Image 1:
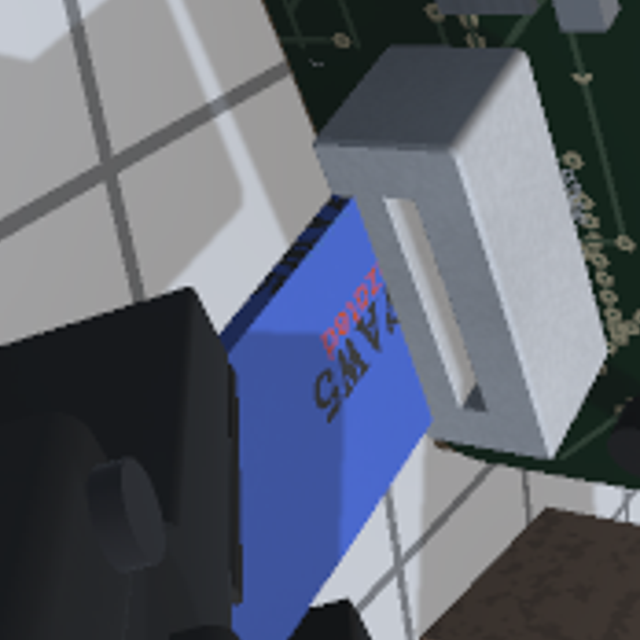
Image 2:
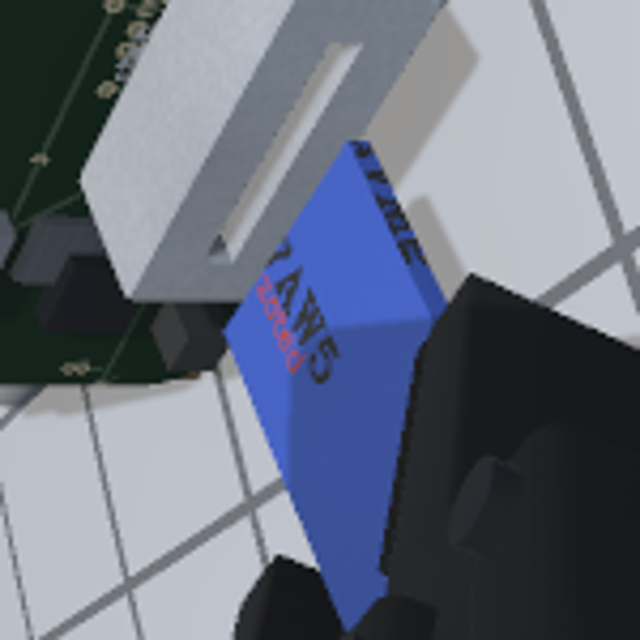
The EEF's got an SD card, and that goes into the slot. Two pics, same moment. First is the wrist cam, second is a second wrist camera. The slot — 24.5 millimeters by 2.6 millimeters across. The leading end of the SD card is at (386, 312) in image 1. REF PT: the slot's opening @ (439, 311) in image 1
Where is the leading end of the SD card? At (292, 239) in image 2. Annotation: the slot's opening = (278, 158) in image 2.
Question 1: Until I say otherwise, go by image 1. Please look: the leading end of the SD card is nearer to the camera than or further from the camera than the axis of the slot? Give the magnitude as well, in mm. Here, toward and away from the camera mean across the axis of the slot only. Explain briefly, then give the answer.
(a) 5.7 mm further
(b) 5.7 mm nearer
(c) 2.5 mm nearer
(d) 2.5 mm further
Image 1: leading end at (386, 312), slot at (439, 311)
Image 2: leading end at (292, 239), slot at (278, 158)
Let g be the gap along the axis, d the offset away from image 1's camera, and s the offset to the right in image 1
s ≈ -3.7 mm
In image 1 it looks 2.4 mm out along the axis: 0.8 g + 0.6 d + 0.01 s = 2.4
In image 2 it looks -2.0 mm across the axis (right is positive): 0.99 d - 0.13 s = -2.0
Solving: g = 4.9 mm, d = -2.5 mm
Final answer: c
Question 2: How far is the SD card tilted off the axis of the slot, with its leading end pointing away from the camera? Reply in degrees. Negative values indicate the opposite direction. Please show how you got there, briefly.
If it were straight, the SD card would be seen about 54° from end-on
It's seen about 51° from end-on
Its back end leans 54 - 51 = 3° nearer to the camera, so its leading end points further from the camera
Final answer: +3
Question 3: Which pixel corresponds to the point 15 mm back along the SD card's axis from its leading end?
(296, 436)
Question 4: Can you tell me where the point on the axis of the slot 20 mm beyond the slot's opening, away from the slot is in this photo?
(327, 482)
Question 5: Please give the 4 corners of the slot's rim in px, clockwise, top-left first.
(386, 199), (413, 201), (485, 411), (461, 407)
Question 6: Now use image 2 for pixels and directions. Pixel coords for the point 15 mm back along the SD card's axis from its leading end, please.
(357, 391)
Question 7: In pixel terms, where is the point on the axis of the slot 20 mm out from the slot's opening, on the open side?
(376, 349)
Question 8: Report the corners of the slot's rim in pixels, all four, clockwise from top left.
(331, 44), (359, 47), (232, 260), (206, 259)
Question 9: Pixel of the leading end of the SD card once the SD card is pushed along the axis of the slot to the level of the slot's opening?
(270, 195)
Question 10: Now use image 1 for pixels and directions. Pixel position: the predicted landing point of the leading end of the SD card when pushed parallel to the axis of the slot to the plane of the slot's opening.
(412, 272)
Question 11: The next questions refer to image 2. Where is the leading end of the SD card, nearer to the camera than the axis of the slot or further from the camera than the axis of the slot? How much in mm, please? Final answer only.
further, 4.0 mm
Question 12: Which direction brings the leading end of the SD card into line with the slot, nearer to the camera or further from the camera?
nearer
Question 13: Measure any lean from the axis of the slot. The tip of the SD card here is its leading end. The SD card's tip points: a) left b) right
b
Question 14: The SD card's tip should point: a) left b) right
a
